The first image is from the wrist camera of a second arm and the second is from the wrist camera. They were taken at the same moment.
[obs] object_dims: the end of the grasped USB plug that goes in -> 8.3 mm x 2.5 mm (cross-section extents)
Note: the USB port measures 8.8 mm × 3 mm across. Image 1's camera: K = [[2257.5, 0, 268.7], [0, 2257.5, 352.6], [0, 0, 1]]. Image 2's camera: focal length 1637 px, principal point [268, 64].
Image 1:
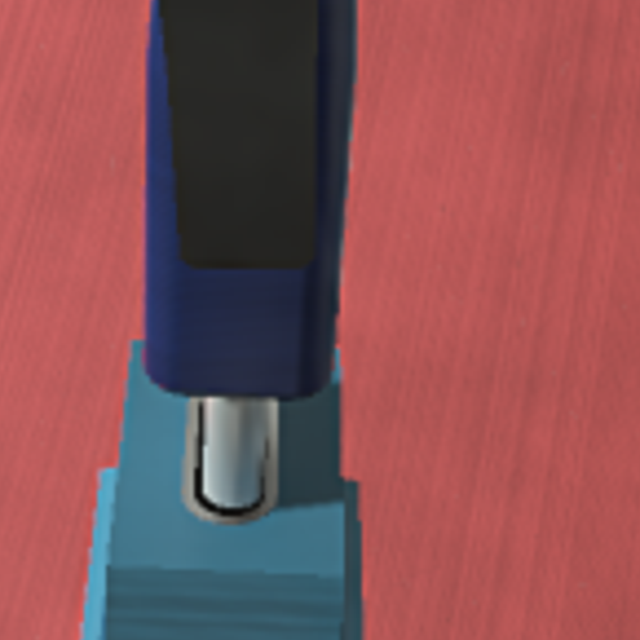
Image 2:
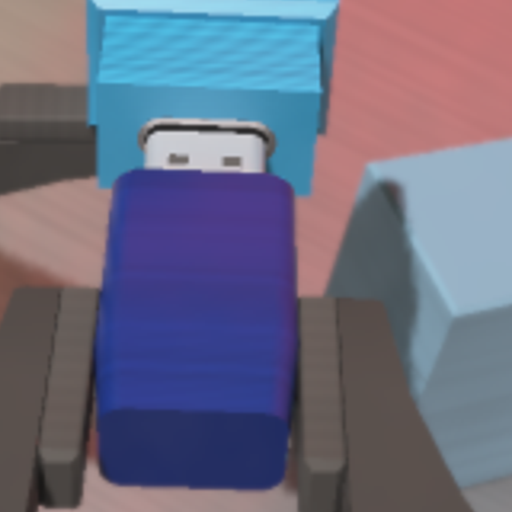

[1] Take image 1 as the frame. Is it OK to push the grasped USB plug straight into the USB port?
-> Yes. It's lined up and straight, so slide it straight in.
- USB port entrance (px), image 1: [231, 450]
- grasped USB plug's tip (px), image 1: [234, 448]
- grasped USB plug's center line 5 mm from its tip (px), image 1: [238, 354]
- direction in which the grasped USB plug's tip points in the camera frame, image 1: [-0.04, 0.80, 0.59]
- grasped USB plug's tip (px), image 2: [205, 143]
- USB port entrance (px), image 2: [207, 141]
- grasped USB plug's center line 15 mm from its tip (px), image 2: [199, 295]
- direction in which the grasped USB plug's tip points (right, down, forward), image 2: [0.00, -0.59, 0.80]
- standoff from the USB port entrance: 0 mm
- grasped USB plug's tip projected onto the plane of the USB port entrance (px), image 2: [205, 142]
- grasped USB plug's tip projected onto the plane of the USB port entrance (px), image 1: [234, 451]
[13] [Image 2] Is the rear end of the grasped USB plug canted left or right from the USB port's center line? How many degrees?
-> 0°
